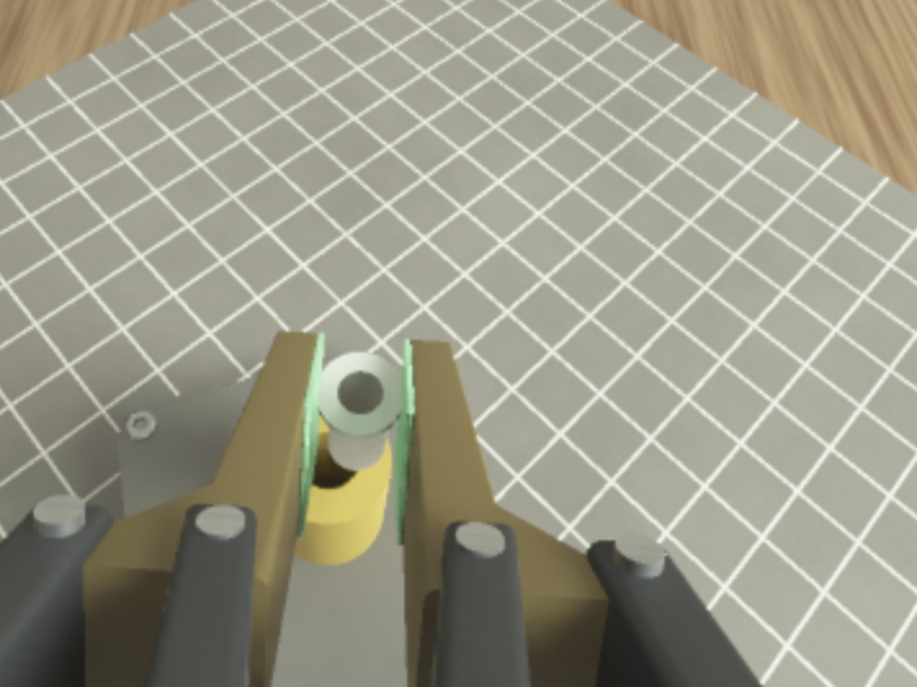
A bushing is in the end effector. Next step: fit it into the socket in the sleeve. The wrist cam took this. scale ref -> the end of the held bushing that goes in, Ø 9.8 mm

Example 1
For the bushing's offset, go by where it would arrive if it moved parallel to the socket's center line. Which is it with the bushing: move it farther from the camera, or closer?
Move it farther from the camera, 1 mm.
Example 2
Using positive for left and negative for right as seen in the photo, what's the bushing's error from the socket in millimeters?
-5 mm
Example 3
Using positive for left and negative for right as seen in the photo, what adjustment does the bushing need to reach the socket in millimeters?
+5 mm
